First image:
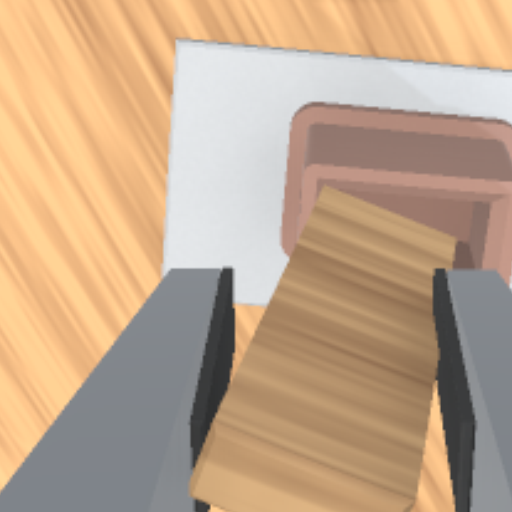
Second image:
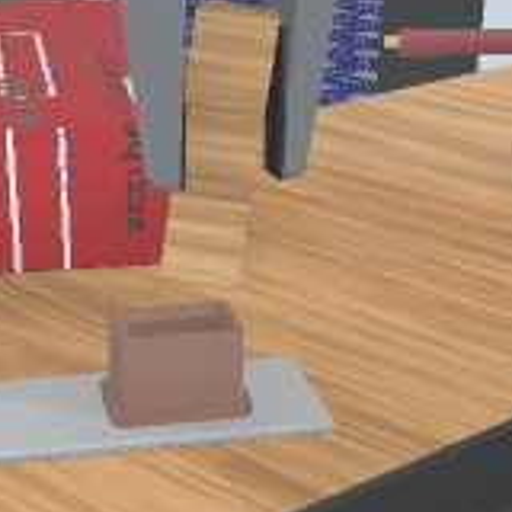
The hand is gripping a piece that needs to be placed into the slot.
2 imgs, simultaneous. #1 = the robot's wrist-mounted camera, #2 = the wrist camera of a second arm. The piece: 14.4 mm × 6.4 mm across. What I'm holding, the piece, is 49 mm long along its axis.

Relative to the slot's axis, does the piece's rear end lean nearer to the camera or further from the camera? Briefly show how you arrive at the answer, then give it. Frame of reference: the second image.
If it were straight, the piece would be seen about 70° from end-on
It's seen about 72° from end-on
Its rear end leans 72 - 70 = 2° further from the camera, so its tip points nearer to the camera
Answer: further

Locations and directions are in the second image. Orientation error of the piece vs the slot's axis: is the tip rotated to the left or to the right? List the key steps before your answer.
Tip at (198,280)
30 mm back along its center line: (222,118)
If it were straight, that would be at (198,118)
The difference has a component of 24.1 px to the right
At about 5.66 px/mm, that's 24.1 / 5.66 = 4.3 mm
Its rear end leans asin(4.3 / 30) = 8° that way, so its tip points to the left
Answer: left

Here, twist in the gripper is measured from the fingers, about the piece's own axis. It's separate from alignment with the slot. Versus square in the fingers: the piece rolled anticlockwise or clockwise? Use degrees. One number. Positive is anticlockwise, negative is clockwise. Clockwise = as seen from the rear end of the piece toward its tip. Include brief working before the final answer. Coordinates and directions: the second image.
Across its tip, its midline runs from (163,275) to (233,286)
Square in the fingers, that would run from (164,279) to (231,281)
So it's rolled about 20° clockwise
Answer: -20

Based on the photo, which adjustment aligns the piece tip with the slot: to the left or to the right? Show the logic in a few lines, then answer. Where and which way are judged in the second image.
Tip at (198,280), slot at (174,320)
Gap along the axis ≈ 9.1 mm
Pushed straight in, it lands at (198,326)
Its miss has a component of 23.7 px to the right
Scale that way ≈ 5.2 px/mm
Offset = 23.7 / 5.2 = 4.6 mm
Answer: left

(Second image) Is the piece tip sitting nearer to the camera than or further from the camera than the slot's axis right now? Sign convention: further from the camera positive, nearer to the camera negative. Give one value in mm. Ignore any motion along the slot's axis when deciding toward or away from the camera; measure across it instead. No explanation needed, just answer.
-3.2

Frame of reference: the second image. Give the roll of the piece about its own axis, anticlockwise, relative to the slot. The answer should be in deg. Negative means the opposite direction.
-15

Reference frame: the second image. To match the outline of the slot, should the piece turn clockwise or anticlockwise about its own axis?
anticlockwise
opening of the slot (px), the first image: (407,243)
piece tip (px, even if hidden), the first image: (379,237)
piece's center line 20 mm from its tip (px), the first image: (353,321)
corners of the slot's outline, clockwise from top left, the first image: (331,193), (493,208), (480,290), (322,276)
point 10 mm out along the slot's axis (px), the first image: (412,280)
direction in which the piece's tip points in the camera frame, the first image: [0.15, -0.25, 0.96]
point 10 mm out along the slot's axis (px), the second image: (174,270)
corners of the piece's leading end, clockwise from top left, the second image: (164,271), (233,281), (232,290), (162,280)
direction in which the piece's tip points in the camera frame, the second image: [-0.12, 0.86, 0.50]
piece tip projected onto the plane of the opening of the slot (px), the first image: (376,205)

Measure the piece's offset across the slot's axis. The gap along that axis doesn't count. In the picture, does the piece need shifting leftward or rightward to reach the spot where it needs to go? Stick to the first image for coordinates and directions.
It needs shifting rightward.

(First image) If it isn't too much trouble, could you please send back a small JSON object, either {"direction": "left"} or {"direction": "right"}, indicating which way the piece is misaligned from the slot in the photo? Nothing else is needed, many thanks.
{"direction": "left"}
